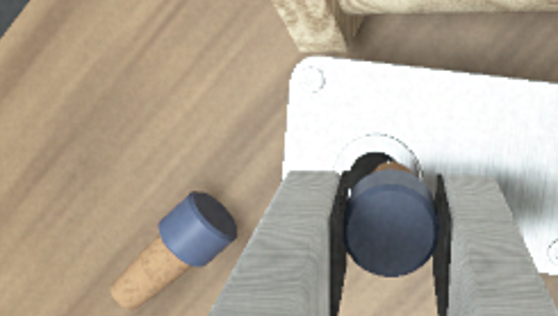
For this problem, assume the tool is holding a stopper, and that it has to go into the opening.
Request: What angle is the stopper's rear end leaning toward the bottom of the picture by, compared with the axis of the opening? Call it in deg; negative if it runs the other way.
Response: +9

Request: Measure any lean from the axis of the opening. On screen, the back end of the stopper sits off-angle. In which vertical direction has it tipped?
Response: Down

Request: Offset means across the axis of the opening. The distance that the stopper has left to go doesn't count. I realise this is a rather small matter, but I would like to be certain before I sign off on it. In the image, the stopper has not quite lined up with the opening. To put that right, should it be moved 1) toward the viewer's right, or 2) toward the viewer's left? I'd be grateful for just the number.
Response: 2

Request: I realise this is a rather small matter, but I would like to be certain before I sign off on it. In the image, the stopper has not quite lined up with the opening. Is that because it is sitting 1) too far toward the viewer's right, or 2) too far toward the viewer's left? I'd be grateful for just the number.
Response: 1

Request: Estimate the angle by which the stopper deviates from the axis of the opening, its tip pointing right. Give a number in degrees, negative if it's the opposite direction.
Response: -13

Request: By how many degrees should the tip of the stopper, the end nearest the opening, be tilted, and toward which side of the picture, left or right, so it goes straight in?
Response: 13° to the right

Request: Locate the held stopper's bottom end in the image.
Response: [392, 183]

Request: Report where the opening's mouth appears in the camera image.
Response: [376, 180]

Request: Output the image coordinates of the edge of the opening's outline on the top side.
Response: [375, 151]

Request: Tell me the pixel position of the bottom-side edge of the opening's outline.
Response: [376, 209]

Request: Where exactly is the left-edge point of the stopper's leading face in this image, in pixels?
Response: [369, 184]

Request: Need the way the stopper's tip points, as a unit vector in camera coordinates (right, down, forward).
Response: [-0.06, -0.31, 0.95]

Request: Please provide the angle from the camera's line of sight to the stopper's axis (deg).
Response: 13°

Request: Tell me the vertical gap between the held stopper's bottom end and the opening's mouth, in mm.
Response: 5.1 mm

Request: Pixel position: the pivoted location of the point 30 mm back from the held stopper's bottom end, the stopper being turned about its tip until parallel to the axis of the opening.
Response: [352, 197]

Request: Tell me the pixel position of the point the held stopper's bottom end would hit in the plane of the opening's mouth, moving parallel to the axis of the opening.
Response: [397, 181]
